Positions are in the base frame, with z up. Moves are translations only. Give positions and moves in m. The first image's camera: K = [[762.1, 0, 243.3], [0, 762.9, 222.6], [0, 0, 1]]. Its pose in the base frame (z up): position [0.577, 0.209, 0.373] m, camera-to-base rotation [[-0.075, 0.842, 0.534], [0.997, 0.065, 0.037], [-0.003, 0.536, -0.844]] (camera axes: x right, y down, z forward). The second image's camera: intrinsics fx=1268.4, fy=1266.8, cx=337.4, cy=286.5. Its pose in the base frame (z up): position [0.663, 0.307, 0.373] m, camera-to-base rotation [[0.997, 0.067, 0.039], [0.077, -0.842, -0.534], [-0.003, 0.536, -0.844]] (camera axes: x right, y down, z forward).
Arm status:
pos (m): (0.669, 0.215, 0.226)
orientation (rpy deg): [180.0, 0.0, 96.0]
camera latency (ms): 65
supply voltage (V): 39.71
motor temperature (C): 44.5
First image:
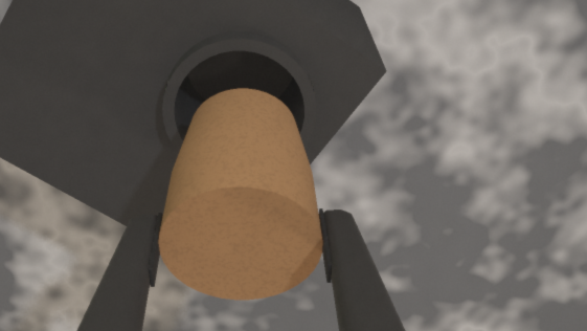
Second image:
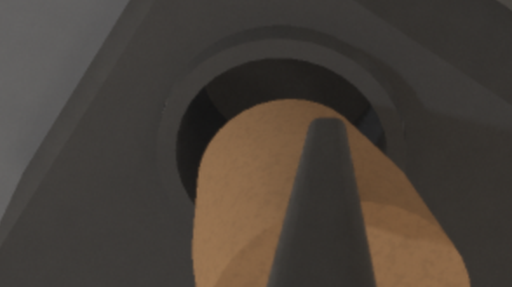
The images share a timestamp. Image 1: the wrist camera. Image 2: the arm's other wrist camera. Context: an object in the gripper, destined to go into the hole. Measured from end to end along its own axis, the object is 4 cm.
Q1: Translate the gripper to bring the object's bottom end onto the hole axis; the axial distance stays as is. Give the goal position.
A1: (0.668, 0.214, 0.226)
